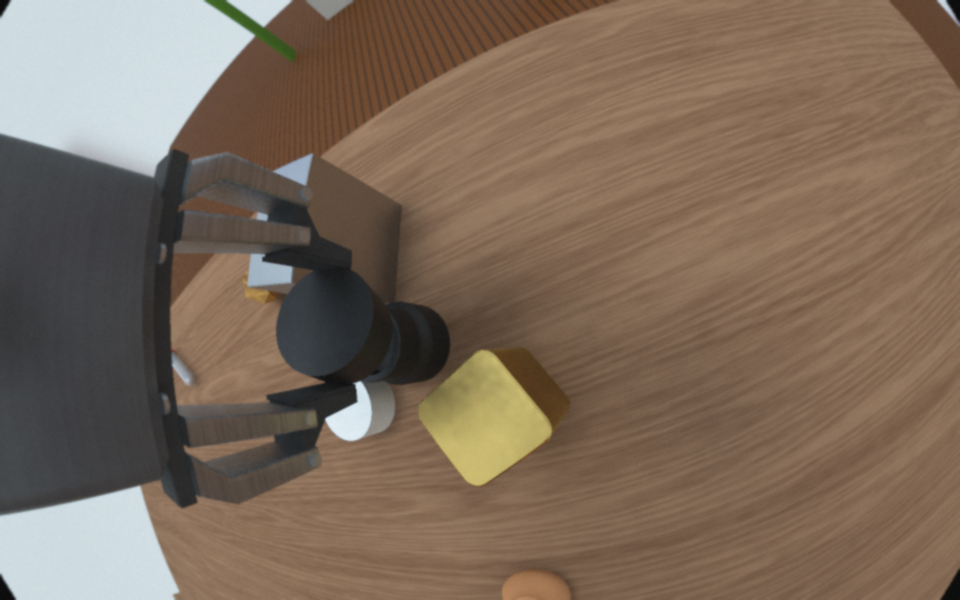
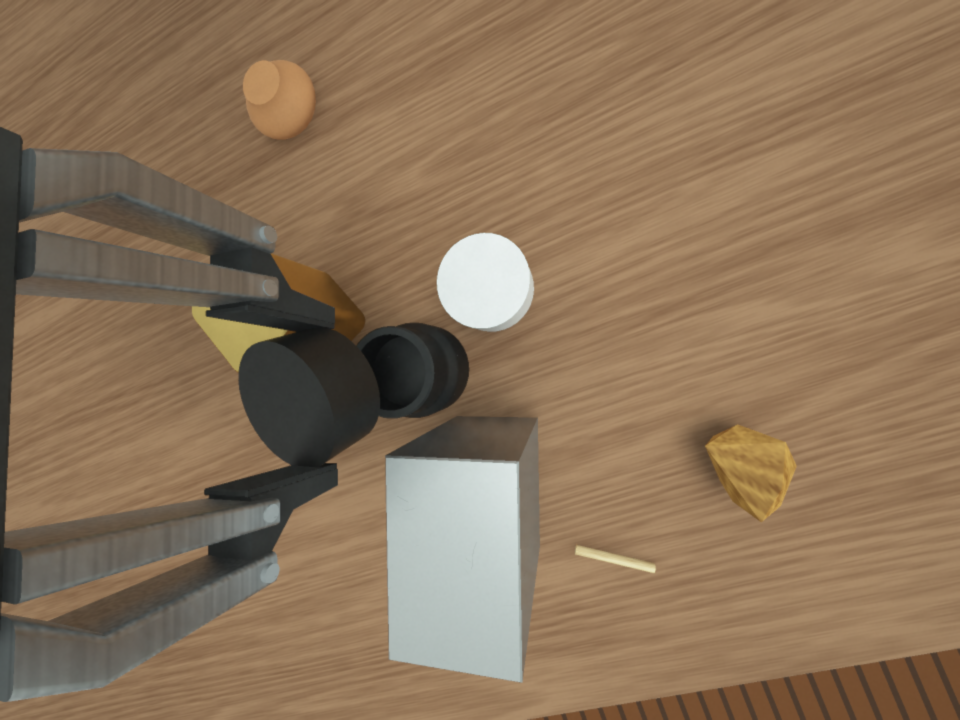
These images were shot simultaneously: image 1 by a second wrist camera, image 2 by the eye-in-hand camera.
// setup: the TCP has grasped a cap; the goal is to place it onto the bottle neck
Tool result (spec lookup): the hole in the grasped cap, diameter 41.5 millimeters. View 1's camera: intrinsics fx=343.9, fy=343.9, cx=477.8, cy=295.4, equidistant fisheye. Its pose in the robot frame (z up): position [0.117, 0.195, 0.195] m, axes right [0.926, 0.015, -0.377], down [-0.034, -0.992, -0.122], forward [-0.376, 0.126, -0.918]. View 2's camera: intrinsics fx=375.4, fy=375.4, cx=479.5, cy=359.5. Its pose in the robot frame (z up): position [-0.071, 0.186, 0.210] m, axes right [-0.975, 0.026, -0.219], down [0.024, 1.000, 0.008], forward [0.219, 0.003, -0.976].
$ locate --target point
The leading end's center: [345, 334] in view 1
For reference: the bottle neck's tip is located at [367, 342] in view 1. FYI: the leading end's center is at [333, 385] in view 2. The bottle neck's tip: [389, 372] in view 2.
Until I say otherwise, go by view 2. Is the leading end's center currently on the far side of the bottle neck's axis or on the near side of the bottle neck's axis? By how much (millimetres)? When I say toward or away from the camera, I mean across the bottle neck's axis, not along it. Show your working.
View 2: leading end at [333, 385], bottle neck at [389, 372]
View 1: leading end at [345, 334], bottle neck at [367, 342]
Let g be the gap along the axis, d the offset away from view 2's camera, and s the offset downward in view 2
s ≈ 2.8 mm
In view 2 it looks 20.4 mm out along the axis: 0.44 g + 0.9 d - 0.02 s = 20.4
In view 1 it looks 9.8 mm out along the axis: 0.65 g - 0.76 d + 0.04 s = 9.8
Solving: g = 26.4 mm, d = 9.8 mm
Answer: 9.8 mm to the far side
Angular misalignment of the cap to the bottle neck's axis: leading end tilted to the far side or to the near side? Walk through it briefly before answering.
Leading end at [333, 385]
20 mm back along its center line: [284, 407]
If it were straight, that would be at [294, 390]
The difference has a component of 14.8 px to the far side
At about 2.72 px/mm, that's 14.8 / 2.72 = 5.4 mm
Its tail end leans asin(5.4 / 20) = 16° that way, so its leading end points to the near side
Answer: Near side
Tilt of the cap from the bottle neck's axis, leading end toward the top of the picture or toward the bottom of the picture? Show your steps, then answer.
Leading end at [333, 385]
20 mm back along its center line: [284, 407]
If it were straight, that would be at [294, 390]
The difference has a component of 16.0 px toward the bottom of the picture
At about 3.15 px/mm, that's 16.0 / 3.15 = 5.1 mm
Its tail end leans asin(5.1 / 20) = 15° that way, so its leading end points toward the top of the picture
Answer: Up
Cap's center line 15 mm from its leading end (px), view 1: [327, 323]
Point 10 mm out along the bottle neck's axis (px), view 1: [354, 342]
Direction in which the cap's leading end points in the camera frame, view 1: [0.11, 0.40, 0.91]
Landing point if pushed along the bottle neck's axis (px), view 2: [369, 381]
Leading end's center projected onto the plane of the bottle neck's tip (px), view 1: [382, 336]
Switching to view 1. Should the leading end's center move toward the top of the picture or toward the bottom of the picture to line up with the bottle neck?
Down
